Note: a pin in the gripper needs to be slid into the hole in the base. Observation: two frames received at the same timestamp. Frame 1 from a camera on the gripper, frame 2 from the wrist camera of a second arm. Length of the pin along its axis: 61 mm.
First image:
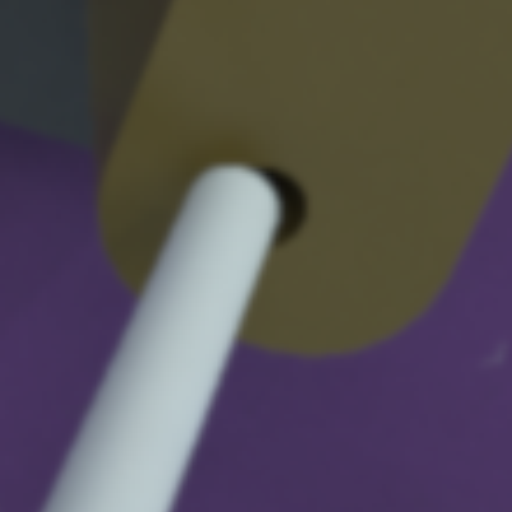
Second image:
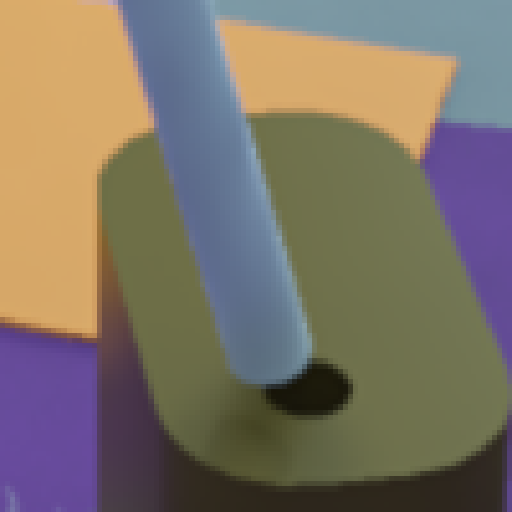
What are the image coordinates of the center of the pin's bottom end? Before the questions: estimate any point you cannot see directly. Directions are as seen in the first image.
x=232, y=208
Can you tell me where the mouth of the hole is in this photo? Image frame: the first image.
x=260, y=209
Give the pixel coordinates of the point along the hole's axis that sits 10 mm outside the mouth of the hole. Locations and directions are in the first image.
x=274, y=285
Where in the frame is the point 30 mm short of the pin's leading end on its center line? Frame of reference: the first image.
x=127, y=460
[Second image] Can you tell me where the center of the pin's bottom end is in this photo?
x=270, y=353
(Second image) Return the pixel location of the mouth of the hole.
x=307, y=387
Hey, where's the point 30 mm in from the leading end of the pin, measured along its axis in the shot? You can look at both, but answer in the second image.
x=171, y=27
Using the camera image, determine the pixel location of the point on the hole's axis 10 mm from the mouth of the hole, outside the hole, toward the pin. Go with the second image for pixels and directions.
x=310, y=270
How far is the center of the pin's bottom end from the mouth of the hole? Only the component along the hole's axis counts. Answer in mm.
3 mm
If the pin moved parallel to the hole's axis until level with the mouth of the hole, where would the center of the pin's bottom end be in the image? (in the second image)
x=269, y=384
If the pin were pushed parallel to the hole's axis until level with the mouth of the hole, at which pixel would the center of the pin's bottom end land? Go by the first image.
x=229, y=188
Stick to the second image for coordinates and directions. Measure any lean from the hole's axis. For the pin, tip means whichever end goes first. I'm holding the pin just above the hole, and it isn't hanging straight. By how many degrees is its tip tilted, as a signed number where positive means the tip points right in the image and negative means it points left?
13°
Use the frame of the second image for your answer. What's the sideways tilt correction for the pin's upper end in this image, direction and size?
Right, 13°
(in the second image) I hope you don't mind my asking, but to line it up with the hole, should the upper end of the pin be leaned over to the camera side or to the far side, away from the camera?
Far side
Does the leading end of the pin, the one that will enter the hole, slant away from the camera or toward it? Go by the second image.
away
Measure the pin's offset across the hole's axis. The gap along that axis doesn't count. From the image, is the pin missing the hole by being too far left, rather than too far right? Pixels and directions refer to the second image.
Yes
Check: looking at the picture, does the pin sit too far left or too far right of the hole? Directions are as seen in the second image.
Too far left
